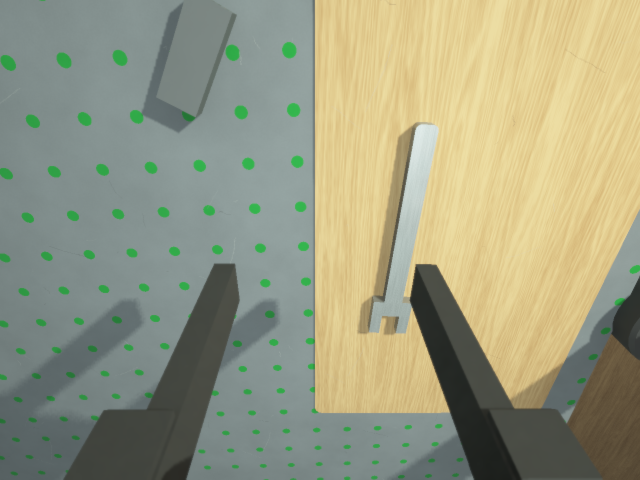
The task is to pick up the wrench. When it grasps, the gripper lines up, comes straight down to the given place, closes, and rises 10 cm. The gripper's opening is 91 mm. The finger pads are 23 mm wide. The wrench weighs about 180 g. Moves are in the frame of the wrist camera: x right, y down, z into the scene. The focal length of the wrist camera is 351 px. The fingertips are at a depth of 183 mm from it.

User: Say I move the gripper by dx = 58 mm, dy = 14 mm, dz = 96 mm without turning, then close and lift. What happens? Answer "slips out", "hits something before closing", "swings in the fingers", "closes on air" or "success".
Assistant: success

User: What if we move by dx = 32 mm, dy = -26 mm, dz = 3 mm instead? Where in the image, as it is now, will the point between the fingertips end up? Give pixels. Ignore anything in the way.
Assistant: (384, 231)

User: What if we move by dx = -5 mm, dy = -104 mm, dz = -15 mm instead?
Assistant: (314, 67)

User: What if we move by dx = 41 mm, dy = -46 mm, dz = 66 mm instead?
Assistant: (381, 206)

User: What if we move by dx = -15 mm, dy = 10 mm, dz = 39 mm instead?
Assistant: (301, 290)

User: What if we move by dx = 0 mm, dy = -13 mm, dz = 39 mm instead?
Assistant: (324, 253)

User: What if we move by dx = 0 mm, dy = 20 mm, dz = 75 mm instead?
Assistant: (323, 296)

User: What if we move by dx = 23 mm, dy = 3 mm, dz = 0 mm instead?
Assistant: (369, 286)

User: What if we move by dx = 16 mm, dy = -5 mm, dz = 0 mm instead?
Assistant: (356, 272)
